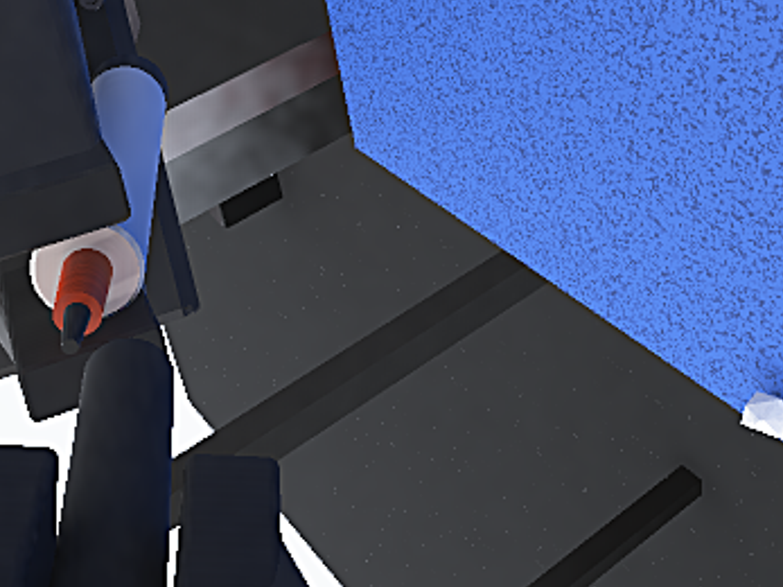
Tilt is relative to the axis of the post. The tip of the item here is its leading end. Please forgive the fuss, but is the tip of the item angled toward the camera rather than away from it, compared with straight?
Yes
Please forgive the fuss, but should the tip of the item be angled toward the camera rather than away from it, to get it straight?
No
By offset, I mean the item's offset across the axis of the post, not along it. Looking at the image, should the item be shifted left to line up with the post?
Yes
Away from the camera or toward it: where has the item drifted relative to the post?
Toward it
